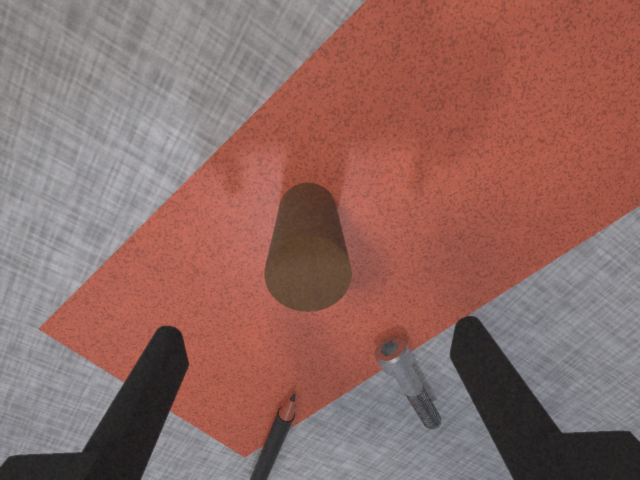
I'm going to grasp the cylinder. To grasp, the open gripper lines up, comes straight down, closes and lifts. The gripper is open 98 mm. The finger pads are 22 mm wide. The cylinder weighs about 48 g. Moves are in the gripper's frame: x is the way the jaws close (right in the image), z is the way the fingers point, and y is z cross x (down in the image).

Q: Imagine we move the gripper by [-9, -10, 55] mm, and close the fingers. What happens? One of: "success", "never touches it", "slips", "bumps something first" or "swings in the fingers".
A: success
